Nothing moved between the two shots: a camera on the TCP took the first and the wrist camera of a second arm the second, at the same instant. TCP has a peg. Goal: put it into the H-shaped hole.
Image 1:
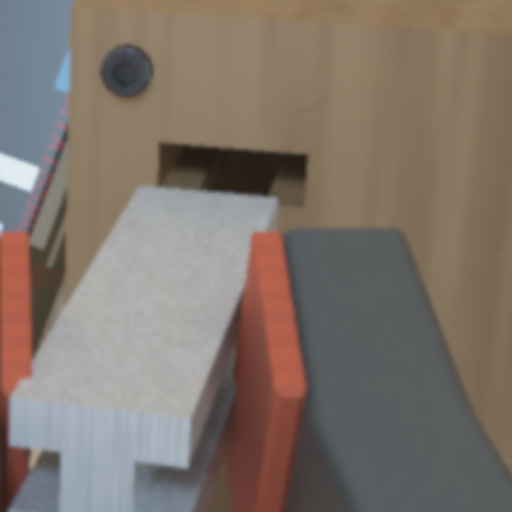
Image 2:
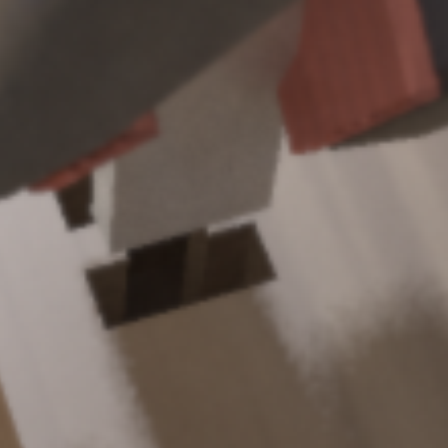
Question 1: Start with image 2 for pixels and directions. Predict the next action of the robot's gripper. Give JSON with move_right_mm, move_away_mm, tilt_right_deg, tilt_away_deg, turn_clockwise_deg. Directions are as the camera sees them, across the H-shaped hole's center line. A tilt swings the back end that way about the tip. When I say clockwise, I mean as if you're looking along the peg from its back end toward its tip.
{"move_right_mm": 0.5, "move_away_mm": 0.2, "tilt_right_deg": 0, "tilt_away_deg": 0, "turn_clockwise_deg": 0}

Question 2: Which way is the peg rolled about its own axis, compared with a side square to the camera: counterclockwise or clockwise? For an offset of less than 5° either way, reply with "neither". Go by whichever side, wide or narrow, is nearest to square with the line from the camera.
Counterclockwise
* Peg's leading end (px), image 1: [204, 257]
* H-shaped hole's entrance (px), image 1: [229, 218]
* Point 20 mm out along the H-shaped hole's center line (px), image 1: [193, 298]
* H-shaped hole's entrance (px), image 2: [161, 226]
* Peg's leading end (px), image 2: [160, 160]
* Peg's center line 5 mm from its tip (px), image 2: [163, 125]
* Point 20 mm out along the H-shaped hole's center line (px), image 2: [175, 90]
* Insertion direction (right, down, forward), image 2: [0.00, 0.57, 0.82]
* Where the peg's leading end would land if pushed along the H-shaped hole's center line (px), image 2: [153, 228]
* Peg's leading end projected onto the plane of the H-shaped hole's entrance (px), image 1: [222, 217]
